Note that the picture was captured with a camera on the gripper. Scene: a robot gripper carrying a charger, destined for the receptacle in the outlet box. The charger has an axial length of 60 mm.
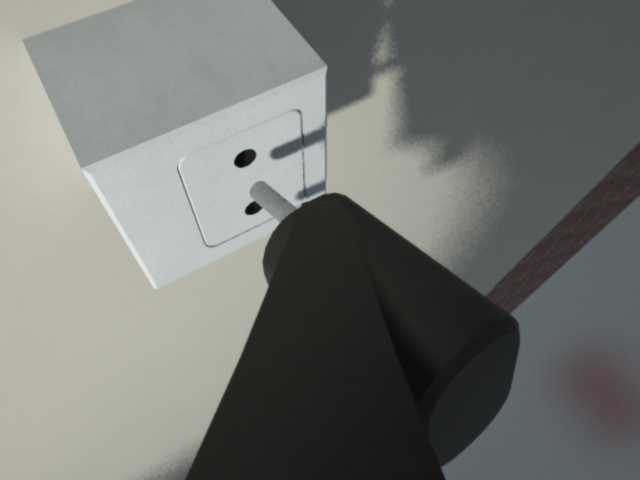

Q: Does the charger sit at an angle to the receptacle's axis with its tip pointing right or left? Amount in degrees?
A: 11° left
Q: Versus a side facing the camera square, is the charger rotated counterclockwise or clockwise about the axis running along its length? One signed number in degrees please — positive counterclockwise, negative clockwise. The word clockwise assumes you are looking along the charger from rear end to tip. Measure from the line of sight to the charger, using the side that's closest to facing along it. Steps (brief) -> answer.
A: Across its tip, its midline runs from (259, 225) to (274, 215)
Square to the camera, that would run from (261, 227) to (273, 213)
So it's rolled about 22° clockwise
So: -22
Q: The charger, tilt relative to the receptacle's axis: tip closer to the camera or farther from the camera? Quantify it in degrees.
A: 13° farther
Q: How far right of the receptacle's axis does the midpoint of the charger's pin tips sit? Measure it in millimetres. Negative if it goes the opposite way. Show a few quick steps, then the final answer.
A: Tip at (267, 220), receptacle at (250, 184)
Gap along the axis ≈ 10.6 mm
Pushed straight in, it lands at (246, 187)
Its miss has a component of 5.1 px left
Scale that way ≈ 4.29 px/mm
Offset = 5.1 / 4.29 = 1.2 mm
So: -1.2
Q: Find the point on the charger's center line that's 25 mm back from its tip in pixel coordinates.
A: (336, 282)
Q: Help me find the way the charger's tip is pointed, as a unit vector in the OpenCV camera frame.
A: [-0.60, -0.51, 0.61]
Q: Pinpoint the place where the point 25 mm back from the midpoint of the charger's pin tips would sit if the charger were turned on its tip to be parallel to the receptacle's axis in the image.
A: (324, 309)
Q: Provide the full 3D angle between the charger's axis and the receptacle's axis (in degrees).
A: 17
